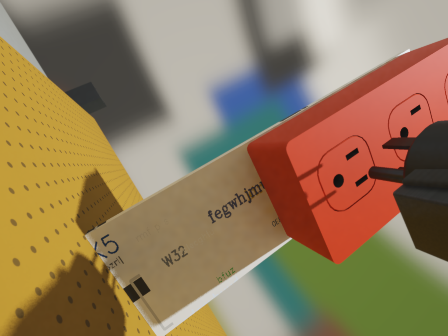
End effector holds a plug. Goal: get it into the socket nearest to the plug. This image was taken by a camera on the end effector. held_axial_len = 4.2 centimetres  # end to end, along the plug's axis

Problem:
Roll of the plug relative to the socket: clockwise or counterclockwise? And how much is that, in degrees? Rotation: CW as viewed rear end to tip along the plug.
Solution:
0°
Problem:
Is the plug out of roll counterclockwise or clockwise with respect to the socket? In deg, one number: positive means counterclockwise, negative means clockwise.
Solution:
0
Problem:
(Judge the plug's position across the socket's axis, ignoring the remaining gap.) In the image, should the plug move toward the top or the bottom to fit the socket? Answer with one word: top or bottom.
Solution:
bottom
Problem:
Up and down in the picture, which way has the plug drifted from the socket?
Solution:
Up
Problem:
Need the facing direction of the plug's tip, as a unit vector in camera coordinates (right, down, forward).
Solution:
[-0.37, -0.12, 0.92]
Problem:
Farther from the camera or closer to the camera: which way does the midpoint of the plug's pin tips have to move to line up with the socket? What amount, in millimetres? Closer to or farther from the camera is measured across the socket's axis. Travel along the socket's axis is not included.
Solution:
Closer, 4.9 mm
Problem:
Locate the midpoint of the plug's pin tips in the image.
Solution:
[382, 164]
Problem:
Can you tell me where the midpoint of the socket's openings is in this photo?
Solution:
[348, 173]
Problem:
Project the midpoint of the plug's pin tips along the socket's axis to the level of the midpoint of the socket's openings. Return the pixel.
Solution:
[358, 162]
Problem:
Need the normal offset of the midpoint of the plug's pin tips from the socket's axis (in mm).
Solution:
6.8 mm
